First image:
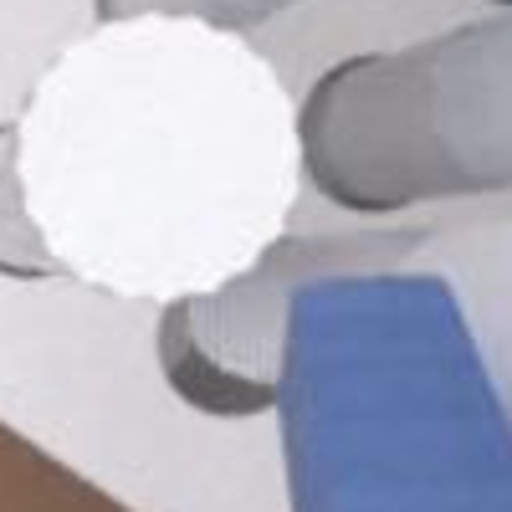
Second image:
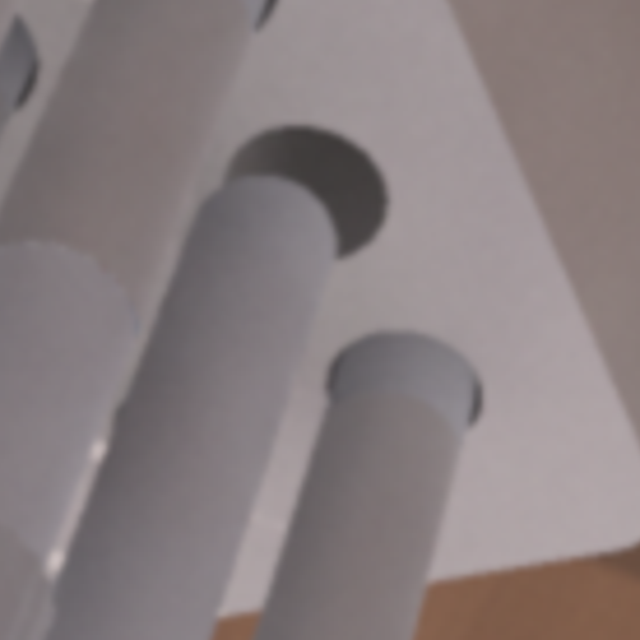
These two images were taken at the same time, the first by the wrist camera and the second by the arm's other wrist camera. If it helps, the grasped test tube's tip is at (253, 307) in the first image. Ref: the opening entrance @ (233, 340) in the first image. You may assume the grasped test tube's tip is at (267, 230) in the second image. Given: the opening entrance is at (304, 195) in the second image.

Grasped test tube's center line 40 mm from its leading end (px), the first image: (422, 325)
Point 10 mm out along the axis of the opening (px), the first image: (264, 345)
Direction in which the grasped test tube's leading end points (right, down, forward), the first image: [-0.05, -0.09, 0.99]
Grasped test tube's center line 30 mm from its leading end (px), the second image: (141, 583)
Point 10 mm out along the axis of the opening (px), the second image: (267, 303)
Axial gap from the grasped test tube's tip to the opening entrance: 1.8 mm
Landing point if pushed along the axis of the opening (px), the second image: (274, 211)
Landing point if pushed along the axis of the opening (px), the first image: (247, 306)
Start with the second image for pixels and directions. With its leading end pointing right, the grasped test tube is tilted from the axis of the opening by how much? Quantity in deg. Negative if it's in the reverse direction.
0
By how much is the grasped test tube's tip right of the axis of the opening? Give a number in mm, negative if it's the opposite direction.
-1.4
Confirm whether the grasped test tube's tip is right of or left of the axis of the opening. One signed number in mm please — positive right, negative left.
-1.4
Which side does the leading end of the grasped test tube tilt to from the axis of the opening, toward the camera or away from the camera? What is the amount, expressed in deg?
0°
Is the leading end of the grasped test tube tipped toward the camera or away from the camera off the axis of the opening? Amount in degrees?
0°
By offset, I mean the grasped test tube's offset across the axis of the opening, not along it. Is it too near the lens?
No
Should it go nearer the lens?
Yes
